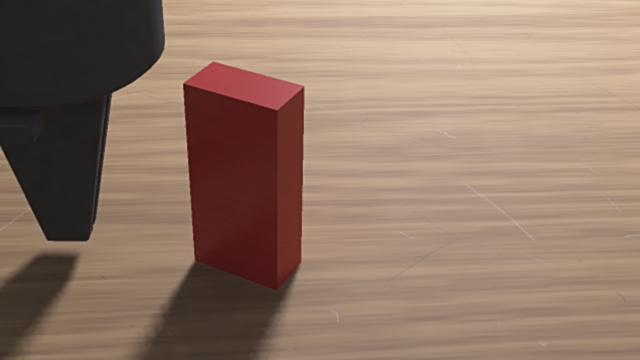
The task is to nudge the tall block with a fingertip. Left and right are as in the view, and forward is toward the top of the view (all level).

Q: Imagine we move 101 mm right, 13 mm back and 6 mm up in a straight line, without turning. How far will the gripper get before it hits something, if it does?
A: About 25 mm
